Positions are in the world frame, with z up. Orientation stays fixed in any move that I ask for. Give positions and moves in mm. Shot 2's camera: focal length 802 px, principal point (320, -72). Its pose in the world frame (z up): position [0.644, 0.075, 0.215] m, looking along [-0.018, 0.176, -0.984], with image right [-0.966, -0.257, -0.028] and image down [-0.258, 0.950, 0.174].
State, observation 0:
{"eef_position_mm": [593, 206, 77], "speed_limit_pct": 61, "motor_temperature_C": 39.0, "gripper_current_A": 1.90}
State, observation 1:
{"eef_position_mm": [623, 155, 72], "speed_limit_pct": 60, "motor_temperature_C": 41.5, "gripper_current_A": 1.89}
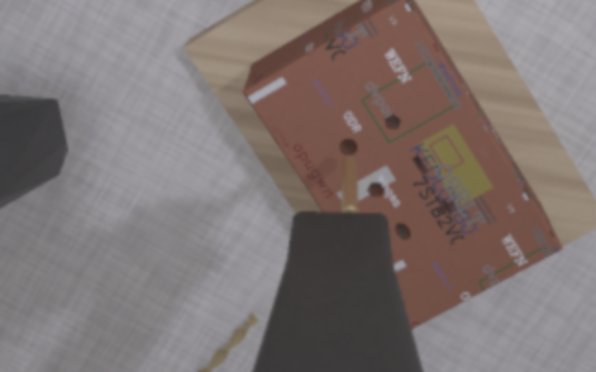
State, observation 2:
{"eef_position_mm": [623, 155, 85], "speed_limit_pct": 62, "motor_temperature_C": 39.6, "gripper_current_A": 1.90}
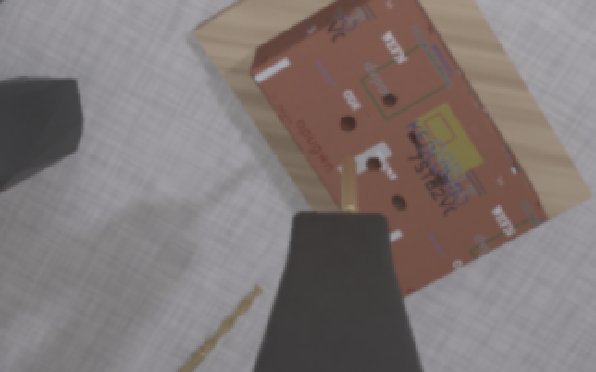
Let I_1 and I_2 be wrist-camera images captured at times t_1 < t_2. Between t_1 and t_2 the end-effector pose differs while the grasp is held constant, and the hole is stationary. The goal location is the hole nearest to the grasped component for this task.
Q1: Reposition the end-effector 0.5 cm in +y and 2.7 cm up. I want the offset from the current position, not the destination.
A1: [0, 5, 27]
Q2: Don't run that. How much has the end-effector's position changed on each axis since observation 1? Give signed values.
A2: [0, 0, 13]
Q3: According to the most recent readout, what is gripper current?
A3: 1.90 A
